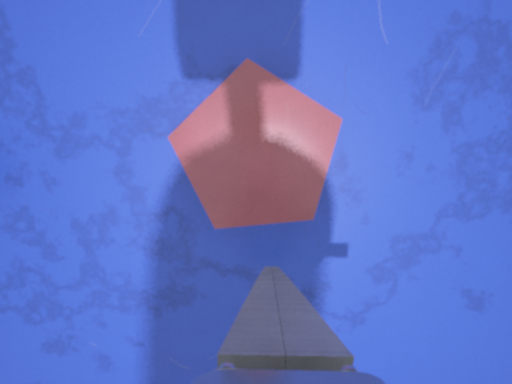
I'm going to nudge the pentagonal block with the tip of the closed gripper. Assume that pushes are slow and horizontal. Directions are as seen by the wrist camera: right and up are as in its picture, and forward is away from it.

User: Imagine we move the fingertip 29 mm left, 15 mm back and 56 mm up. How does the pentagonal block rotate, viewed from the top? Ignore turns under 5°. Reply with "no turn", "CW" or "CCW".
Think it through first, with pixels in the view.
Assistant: The push goes from (271, 272) to (217, 173).
In the view, it goes mostly up.
The center of mass is at (257, 155).
The push's line passes left of the center of mass.
Pushing up, left of the center of mass, turns it clockwise.
Answer: CW

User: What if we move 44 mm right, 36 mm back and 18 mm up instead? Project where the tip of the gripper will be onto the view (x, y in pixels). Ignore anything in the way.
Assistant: (376, 255)

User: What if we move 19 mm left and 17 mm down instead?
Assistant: (238, 302)
